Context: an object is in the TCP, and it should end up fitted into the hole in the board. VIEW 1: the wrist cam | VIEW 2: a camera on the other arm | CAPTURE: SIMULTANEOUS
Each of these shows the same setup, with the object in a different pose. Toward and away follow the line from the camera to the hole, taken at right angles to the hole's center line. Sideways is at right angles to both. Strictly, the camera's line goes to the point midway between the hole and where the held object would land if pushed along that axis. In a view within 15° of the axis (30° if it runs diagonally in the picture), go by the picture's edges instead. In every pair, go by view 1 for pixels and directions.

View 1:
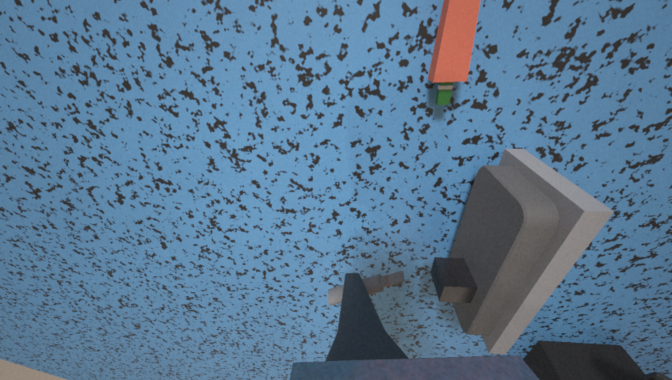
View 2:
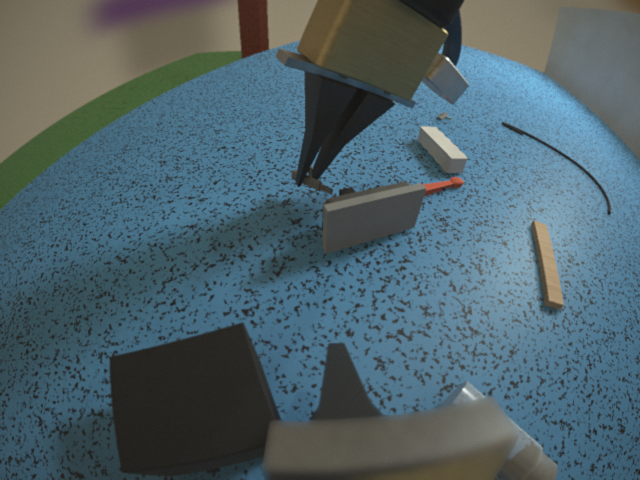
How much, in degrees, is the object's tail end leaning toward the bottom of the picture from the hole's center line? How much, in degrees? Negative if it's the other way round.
17
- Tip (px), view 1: [403, 275]
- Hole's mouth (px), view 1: [436, 278]
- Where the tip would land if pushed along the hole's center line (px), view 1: [432, 277]
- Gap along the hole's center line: 11.9 mm

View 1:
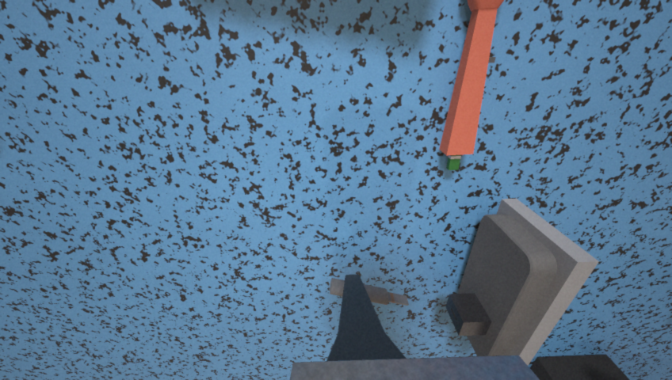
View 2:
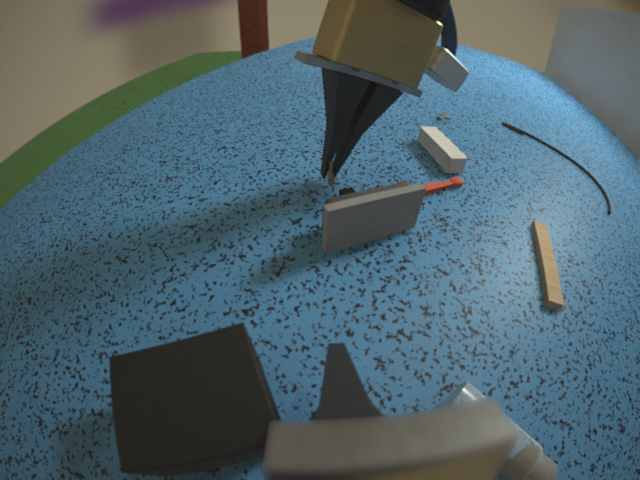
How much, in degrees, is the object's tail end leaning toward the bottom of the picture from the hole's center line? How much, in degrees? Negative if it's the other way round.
-11
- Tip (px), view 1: [407, 300]
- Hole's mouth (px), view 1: [453, 314]
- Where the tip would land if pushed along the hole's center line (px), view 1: [446, 299]
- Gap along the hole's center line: 18.7 mm
